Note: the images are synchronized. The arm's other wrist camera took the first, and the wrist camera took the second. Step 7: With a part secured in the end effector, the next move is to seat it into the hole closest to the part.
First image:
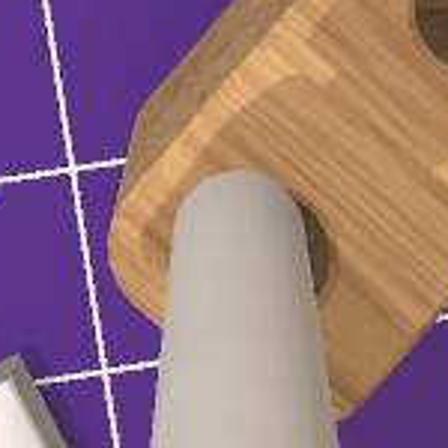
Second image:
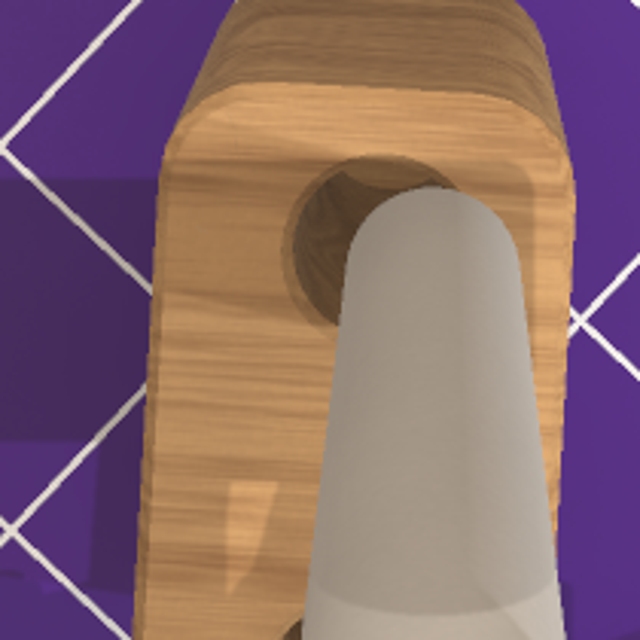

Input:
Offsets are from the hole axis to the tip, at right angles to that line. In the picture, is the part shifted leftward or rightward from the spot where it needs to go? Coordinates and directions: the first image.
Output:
It's shifted leftward.

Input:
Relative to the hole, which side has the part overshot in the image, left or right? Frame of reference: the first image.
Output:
Left

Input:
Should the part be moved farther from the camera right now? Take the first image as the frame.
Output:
Yes

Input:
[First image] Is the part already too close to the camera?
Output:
Yes
